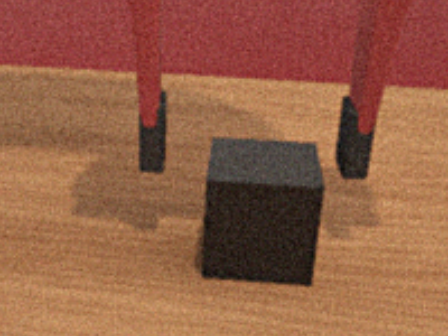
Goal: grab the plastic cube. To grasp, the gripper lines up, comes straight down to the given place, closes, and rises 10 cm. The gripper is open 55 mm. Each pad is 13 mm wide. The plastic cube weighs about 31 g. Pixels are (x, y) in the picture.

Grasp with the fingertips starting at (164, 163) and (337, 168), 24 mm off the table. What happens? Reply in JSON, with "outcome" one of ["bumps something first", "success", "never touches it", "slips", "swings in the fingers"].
{"outcome": "success"}
